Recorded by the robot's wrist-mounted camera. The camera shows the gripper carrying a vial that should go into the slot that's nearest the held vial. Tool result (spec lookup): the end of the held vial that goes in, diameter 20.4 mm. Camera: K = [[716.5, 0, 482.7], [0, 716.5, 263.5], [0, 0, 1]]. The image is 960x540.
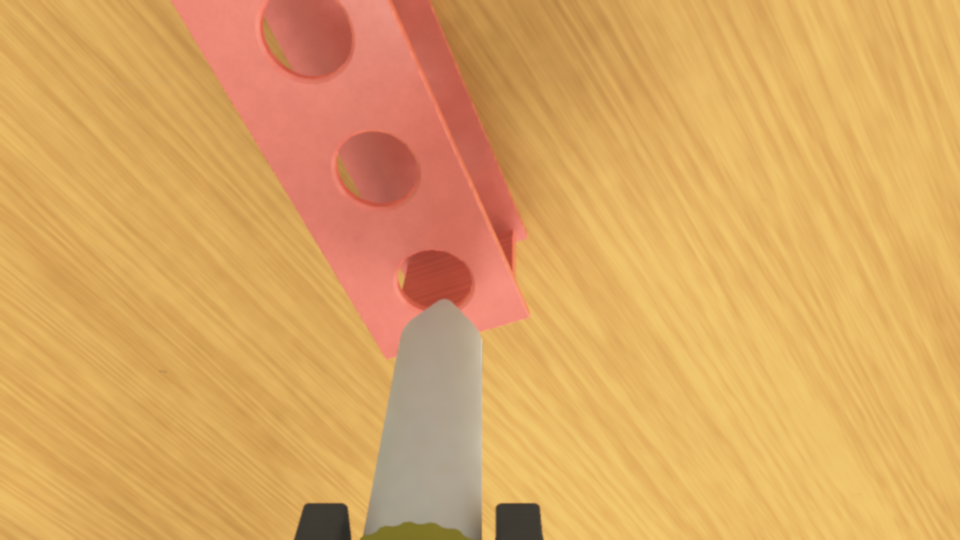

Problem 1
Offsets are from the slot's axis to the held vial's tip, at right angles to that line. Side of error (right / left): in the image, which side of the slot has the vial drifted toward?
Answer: Right
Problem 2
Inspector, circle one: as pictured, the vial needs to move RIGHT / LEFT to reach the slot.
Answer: Left
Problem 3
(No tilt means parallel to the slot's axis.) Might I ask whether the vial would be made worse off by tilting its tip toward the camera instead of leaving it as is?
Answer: No
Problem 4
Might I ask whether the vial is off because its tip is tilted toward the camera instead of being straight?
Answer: No
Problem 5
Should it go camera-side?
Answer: Yes.
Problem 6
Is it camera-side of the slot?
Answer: No.
